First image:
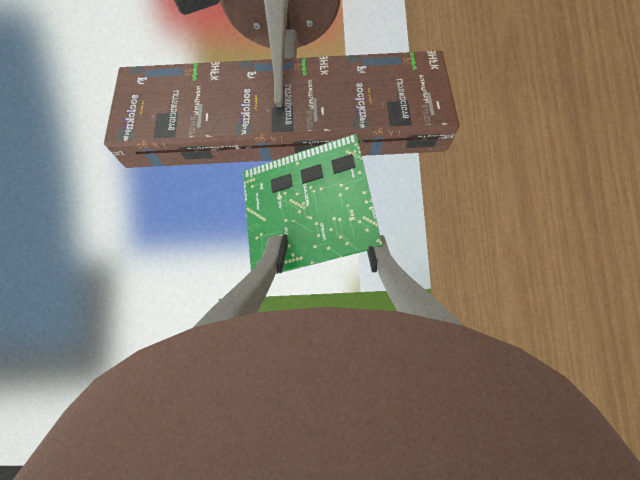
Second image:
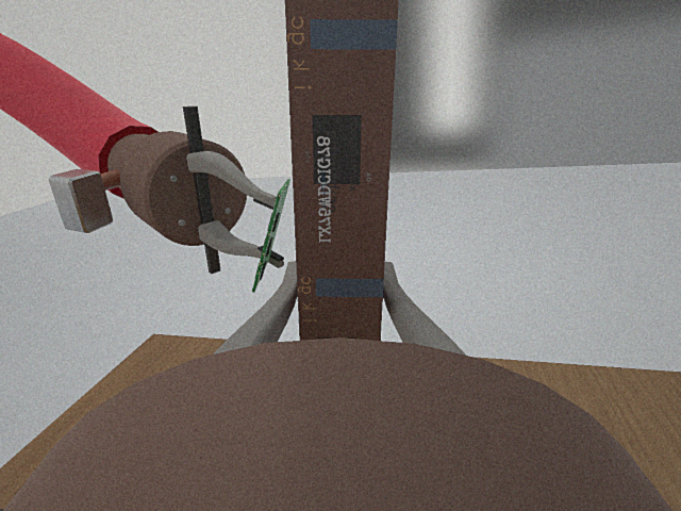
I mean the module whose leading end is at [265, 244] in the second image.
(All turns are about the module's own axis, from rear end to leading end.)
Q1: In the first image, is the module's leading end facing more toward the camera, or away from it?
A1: away
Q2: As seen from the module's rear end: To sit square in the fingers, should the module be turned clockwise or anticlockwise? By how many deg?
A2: clockwise, 17 degrees
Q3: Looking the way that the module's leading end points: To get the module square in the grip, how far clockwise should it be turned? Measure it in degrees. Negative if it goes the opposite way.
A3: 17
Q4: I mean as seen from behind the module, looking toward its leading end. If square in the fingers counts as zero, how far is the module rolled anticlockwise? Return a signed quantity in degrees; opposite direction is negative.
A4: 17
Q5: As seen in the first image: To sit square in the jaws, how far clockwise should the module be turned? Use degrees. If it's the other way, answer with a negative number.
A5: 17
